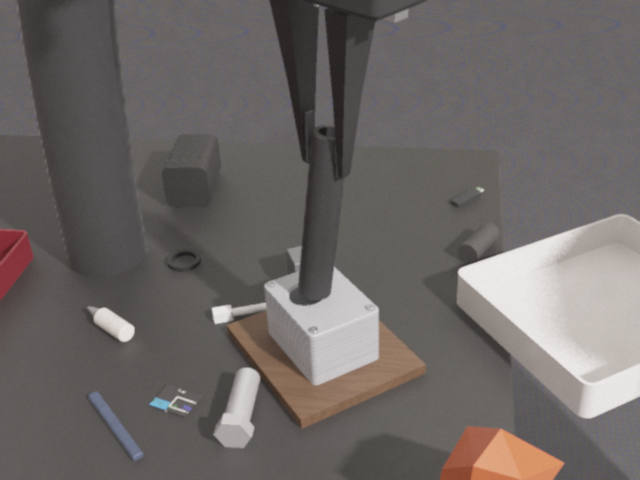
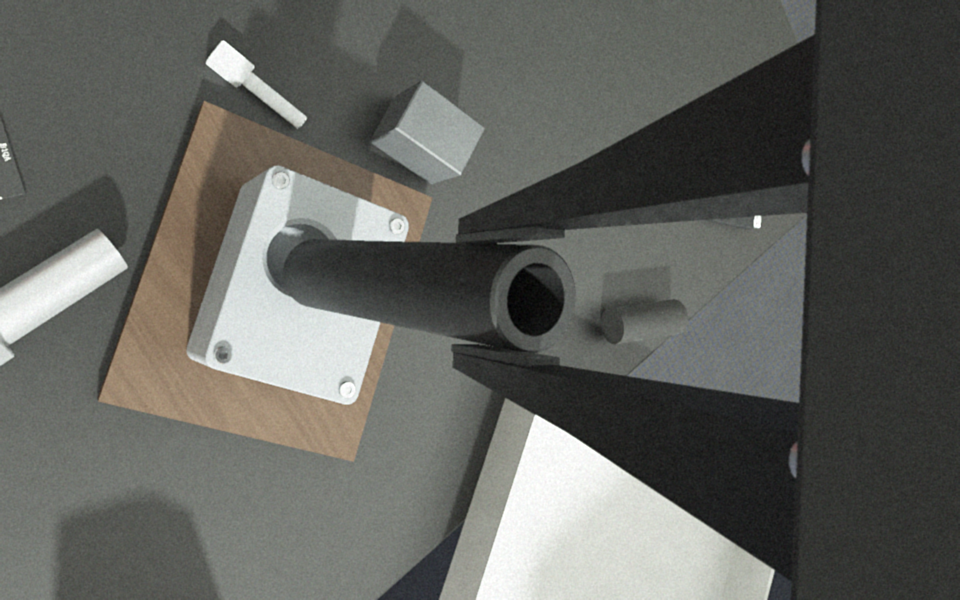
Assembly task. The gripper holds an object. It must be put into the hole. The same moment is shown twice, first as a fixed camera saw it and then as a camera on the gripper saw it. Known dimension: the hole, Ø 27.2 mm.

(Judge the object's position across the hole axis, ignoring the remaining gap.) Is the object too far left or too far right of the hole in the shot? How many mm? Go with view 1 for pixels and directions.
Right, 6.9 mm
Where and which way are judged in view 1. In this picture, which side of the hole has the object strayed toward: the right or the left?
It has strayed toward the right.
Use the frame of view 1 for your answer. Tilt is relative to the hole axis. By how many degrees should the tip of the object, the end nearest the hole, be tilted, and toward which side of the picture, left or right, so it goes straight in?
8° to the right
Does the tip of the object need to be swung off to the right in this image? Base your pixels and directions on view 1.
Yes.
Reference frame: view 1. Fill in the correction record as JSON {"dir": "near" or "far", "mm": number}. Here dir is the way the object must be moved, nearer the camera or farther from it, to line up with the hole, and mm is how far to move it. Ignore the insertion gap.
{"dir": "far", "mm": 1.3}
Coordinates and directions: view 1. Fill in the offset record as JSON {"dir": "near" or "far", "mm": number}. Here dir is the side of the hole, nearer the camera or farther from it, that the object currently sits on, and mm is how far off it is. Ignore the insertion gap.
{"dir": "near", "mm": 1.3}
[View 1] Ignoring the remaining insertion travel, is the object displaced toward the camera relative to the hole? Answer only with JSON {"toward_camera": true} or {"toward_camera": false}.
{"toward_camera": true}
